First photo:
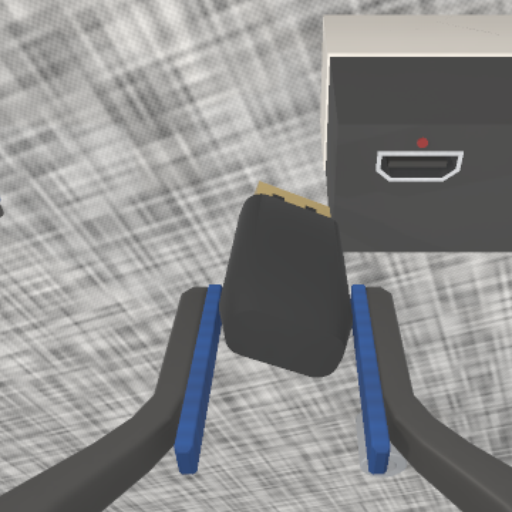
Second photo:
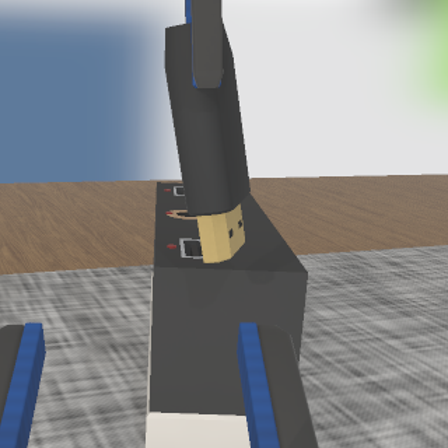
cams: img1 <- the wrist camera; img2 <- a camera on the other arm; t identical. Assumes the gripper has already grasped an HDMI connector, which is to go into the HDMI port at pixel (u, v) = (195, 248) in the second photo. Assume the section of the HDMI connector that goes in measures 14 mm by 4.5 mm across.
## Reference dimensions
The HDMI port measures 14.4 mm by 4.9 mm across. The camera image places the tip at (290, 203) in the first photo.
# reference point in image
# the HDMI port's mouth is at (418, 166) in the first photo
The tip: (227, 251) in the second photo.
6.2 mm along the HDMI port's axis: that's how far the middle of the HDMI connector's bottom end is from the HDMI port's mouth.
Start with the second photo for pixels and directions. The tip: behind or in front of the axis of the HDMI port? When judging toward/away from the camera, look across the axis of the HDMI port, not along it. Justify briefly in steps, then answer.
The second photo: tip at (227, 251), HDMI port at (195, 248)
The first photo: tip at (290, 203), HDMI port at (418, 166)
Let g be the gap along the axis, d the offset away from the second photo's camera, and s the offset to the right in the second photo
s ≈ 6.4 mm
In the second photo it looks -0.2 mm out along the axis: 0.97 g + 0.26 d - 0.01 s = -0.2
In the first photo it looks -24.2 mm across the axis (right is positive): 0.88 d - 0.47 s = -24.2
Solving: g = 6.3 mm, d = -24.1 mm
Final answer: in front
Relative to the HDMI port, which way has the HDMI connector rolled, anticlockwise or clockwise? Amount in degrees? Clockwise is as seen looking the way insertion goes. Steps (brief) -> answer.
Across its tip, its midline runs from (215, 251) to (238, 250)
Matched to the HDMI port, that would run from (215, 253) to (239, 249)
So it's rolled about 22° clockwise
Final answer: 22° clockwise
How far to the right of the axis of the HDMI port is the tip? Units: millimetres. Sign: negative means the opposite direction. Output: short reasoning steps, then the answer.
Tip at (227, 251), HDMI port at (195, 248)
Gap along the axis ≈ 6.2 mm
Pushed straight in, it lands at (224, 282)
Its miss has a component of 31.3 px to the right
Scale that way ≈ 4.88 px/mm
Offset = 31.3 / 4.88 = 6.4 mm
Final answer: +6.4
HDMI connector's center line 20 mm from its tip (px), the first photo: (288, 257)
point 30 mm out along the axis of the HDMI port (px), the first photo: (454, 276)
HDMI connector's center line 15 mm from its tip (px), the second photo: (215, 171)
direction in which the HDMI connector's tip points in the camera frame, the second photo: [0.16, 0.95, 0.26]
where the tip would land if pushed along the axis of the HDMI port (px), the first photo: (290, 185)
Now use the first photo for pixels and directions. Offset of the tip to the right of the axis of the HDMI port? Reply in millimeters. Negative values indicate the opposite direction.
-24.8
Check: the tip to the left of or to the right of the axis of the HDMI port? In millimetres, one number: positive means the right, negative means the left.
-24.8
